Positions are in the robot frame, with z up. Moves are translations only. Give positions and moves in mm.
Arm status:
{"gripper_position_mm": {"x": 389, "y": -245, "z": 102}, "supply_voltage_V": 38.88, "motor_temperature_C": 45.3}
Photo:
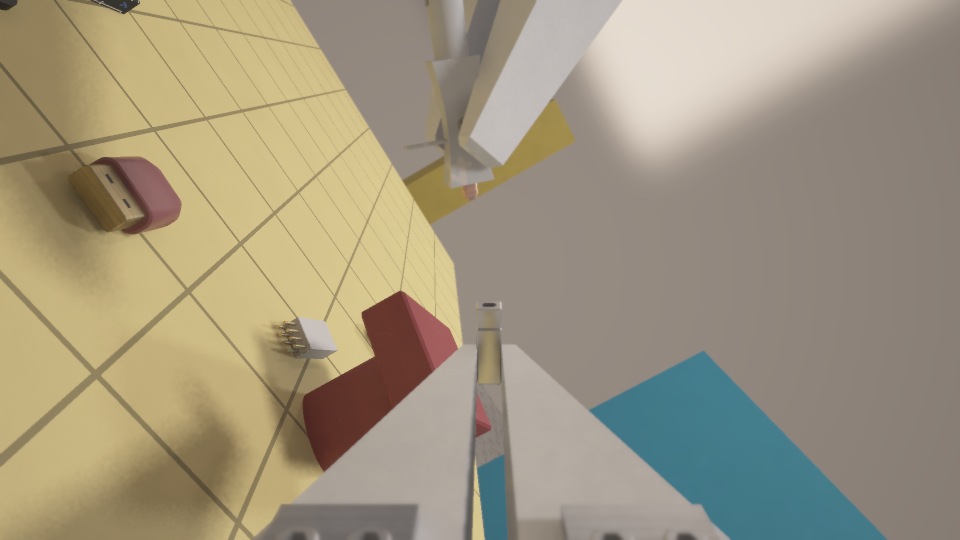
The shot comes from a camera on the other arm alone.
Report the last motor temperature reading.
45.3 C
